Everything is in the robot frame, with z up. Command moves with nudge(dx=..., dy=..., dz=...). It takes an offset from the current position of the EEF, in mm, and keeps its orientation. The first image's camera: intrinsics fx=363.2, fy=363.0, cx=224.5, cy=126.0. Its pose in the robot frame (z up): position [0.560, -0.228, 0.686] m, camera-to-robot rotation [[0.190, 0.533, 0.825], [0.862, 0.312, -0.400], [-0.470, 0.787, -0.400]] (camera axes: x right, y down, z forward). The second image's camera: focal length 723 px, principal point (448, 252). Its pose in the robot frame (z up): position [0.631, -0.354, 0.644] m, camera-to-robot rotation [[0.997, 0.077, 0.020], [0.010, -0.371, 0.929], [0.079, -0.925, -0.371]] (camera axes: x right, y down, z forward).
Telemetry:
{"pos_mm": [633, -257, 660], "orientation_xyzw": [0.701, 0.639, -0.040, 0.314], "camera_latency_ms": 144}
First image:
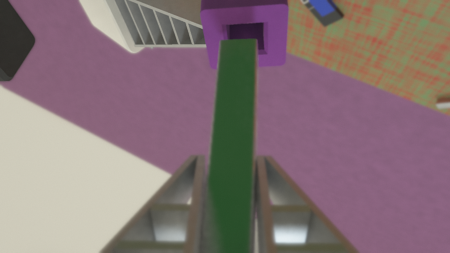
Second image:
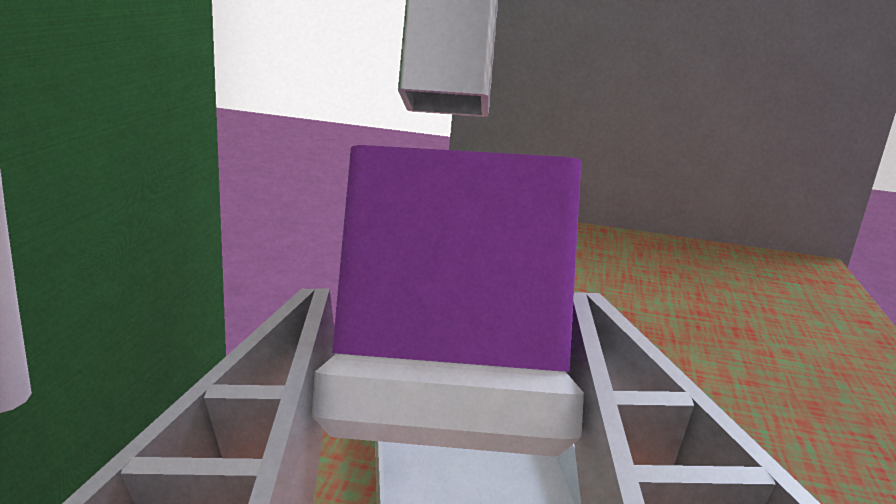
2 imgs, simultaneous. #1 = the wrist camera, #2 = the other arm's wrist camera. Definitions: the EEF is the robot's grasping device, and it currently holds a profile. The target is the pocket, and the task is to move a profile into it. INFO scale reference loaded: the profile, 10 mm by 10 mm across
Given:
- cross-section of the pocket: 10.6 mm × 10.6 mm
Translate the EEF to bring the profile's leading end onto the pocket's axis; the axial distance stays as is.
nudge(dx=3, dy=1, dz=-1)
